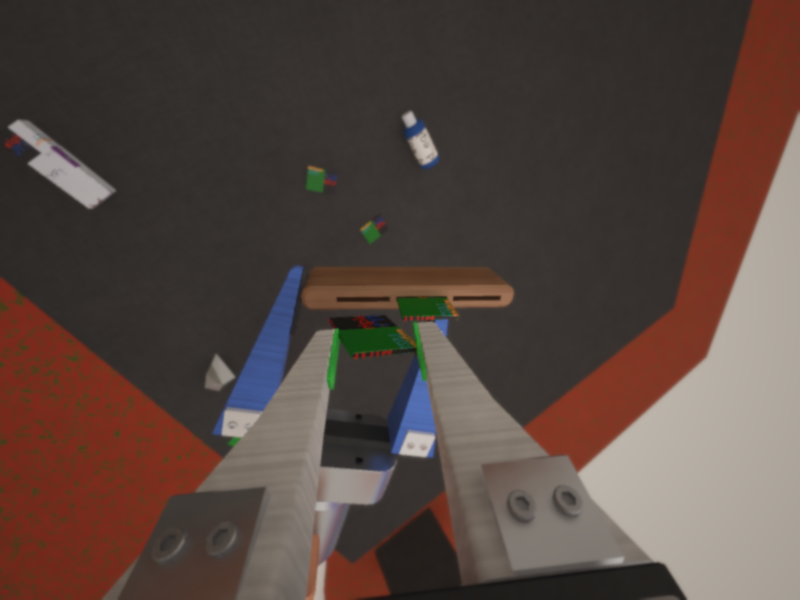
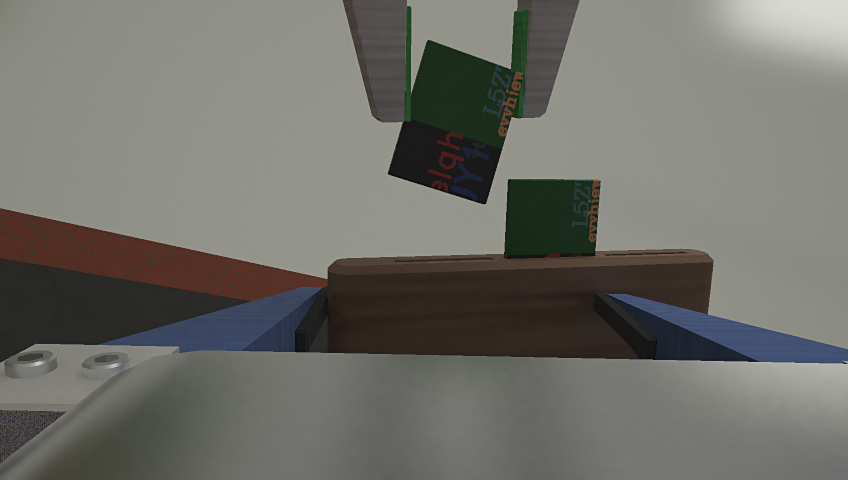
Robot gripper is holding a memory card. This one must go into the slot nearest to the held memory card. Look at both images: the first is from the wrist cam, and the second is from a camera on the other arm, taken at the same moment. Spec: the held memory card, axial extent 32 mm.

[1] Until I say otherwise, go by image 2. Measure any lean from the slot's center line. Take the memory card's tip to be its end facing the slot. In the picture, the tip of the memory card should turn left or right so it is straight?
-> right
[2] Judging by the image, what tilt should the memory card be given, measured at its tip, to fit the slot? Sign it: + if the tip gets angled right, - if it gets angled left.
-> 15°
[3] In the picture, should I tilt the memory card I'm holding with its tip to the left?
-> No
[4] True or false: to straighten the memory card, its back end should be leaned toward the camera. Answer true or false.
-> true
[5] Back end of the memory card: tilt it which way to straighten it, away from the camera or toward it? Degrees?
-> Toward the camera, 11°
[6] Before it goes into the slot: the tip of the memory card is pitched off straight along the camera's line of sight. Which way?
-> Toward the lens
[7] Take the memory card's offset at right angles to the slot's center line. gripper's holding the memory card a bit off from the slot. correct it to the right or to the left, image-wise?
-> to the right
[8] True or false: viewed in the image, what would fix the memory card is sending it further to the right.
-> True
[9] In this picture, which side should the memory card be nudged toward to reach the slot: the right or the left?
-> It should be nudged toward the right.
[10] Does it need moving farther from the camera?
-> Yes.
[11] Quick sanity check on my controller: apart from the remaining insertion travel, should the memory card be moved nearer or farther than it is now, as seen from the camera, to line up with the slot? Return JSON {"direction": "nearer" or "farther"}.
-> {"direction": "farther"}
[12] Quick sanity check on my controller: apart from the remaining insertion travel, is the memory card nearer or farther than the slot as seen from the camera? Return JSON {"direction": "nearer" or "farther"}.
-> {"direction": "nearer"}
